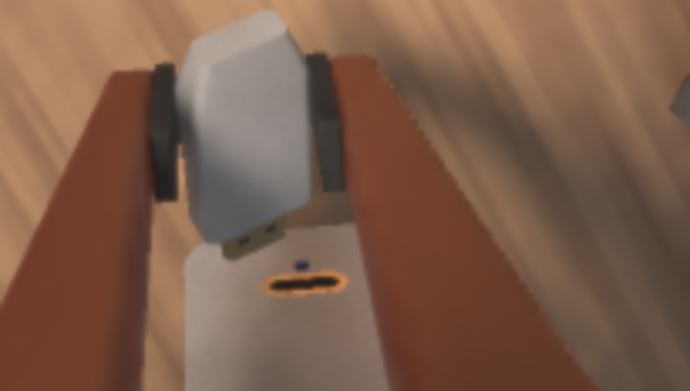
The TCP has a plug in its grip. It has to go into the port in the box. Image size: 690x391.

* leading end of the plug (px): (253,243)
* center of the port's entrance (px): (304,284)
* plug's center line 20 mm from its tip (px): (246,136)
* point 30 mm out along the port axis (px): (286,58)

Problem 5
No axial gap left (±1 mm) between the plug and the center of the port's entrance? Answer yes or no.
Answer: no
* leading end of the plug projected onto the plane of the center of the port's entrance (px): (259,311)

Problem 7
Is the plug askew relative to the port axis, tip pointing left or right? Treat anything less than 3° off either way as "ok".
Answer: ok

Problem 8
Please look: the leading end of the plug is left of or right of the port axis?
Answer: left

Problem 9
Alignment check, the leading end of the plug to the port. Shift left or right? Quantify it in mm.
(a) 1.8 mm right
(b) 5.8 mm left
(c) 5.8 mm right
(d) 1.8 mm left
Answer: c

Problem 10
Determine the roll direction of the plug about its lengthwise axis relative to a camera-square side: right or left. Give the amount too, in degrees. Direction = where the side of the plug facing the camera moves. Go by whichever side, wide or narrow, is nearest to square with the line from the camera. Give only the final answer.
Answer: 25.2° right

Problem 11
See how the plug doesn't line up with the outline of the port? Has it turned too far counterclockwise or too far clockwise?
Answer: counterclockwise

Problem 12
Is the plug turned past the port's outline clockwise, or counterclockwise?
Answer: counterclockwise

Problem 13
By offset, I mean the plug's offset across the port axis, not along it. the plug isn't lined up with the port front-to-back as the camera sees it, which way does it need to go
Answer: back, away from the camera

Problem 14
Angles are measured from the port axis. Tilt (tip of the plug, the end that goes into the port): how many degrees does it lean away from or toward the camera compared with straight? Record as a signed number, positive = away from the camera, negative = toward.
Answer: 27.0°

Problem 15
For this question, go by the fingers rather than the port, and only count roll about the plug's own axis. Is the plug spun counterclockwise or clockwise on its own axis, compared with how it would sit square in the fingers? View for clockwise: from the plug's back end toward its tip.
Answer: counterclockwise
